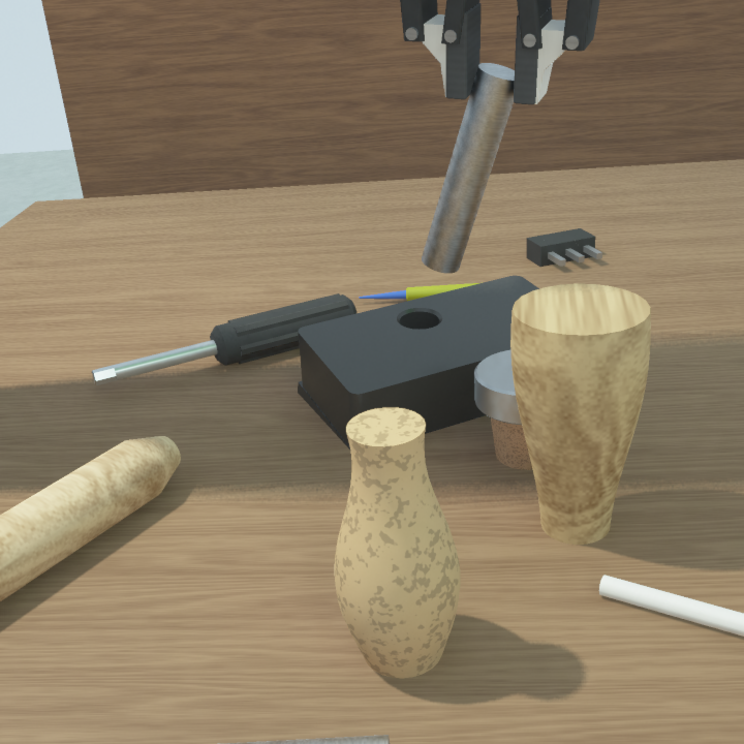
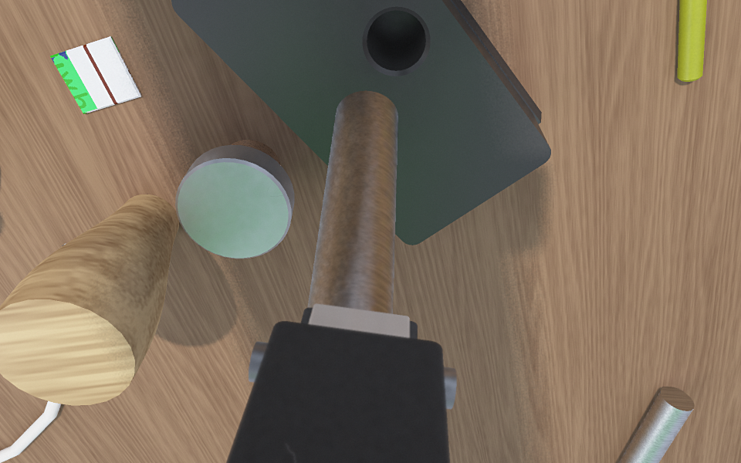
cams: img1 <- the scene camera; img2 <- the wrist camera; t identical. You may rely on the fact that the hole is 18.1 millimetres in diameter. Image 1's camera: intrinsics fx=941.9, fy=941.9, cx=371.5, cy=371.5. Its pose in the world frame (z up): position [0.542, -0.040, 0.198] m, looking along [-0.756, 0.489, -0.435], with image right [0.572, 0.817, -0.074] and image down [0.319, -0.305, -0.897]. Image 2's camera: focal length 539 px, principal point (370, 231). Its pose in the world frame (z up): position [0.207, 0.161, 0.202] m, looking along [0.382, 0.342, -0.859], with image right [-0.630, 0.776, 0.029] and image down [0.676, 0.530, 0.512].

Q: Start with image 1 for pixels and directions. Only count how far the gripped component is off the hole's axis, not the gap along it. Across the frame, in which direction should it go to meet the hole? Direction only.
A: left
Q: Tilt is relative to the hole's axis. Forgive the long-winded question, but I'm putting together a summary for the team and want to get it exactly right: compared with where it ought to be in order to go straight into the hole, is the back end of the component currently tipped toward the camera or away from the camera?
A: Toward
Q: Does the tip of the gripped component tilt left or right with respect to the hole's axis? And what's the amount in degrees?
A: 15 deg left
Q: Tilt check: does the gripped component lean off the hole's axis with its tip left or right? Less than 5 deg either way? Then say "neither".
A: Left
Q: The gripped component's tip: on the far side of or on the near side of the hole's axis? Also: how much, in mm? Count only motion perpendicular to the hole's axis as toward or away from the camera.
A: 9.4 mm to the near side
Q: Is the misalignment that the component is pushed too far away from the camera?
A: No
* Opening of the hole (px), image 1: (419, 318)
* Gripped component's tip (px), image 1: (440, 262)
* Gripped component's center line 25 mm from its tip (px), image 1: (456, 210)
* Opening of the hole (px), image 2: (396, 42)
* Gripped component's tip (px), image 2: (366, 117)
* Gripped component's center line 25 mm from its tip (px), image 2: (361, 183)
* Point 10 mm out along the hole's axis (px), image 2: (395, 52)
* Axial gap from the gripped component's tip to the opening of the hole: 31.6 mm
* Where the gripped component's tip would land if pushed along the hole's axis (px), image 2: (372, 77)
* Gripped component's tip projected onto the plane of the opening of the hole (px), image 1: (439, 328)
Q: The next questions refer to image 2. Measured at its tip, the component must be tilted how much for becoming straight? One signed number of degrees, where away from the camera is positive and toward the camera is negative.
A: +15°
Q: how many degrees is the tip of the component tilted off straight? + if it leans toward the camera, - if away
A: +15°
